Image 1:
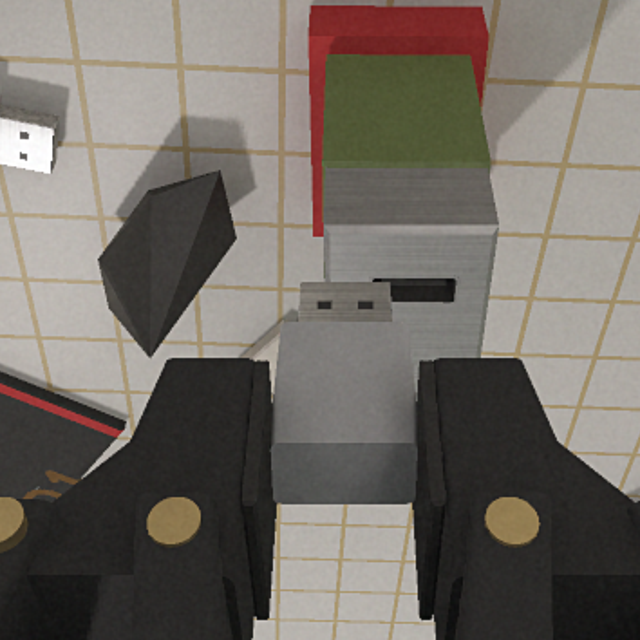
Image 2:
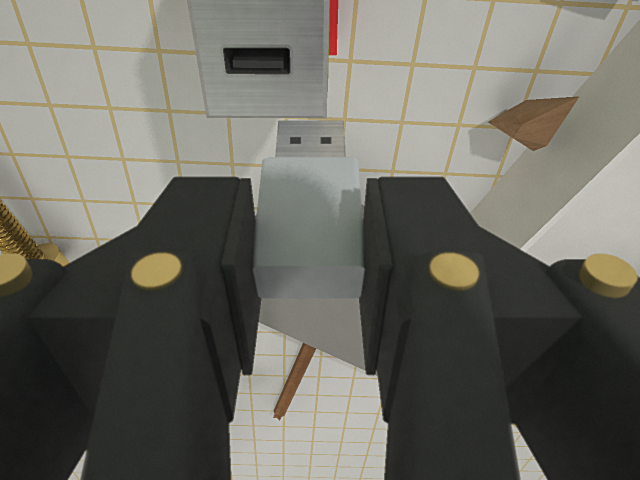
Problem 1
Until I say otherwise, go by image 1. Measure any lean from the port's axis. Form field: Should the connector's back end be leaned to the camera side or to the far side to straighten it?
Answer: The back end should be leaned 11° to the far side.
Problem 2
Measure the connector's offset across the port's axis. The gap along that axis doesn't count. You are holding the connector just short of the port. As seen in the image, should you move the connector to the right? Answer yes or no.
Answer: Yes
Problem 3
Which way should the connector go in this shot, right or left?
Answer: It should go right.
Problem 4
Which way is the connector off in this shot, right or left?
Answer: It's off to the left.
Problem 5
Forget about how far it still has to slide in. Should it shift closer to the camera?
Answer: No
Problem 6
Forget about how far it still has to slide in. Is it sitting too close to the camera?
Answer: Yes
